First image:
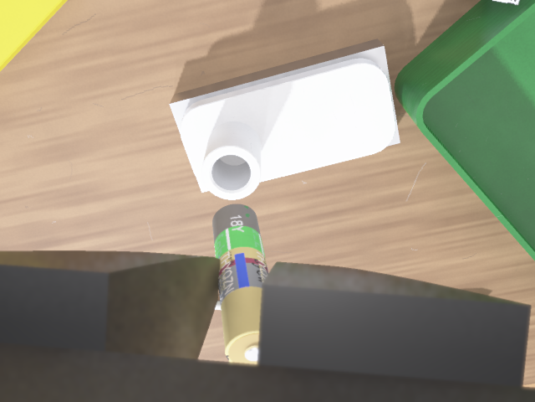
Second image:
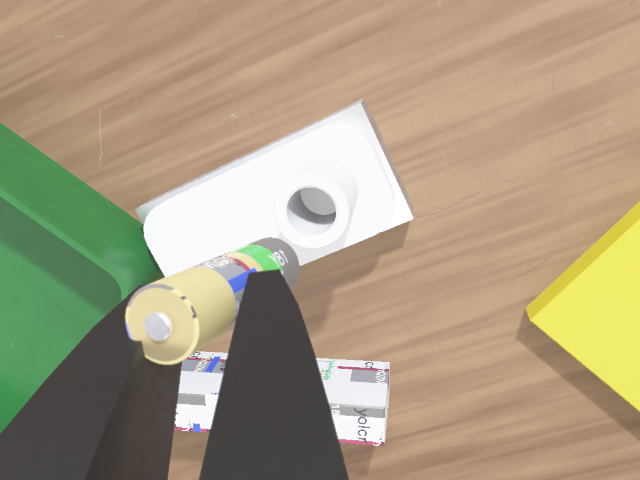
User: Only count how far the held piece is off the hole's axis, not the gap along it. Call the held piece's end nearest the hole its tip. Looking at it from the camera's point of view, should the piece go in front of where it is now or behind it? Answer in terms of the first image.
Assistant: behind
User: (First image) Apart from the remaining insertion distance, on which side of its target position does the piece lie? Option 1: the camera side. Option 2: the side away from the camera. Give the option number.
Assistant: 1
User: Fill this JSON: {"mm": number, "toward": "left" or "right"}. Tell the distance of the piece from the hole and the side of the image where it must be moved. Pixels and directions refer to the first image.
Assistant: {"mm": 2.8, "toward": "left"}
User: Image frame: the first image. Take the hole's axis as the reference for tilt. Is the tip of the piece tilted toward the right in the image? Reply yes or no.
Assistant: no
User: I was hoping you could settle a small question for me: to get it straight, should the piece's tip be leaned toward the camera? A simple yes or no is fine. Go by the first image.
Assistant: No
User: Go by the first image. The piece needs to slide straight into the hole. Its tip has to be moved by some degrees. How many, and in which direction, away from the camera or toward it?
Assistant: 9 degrees, away from the camera.
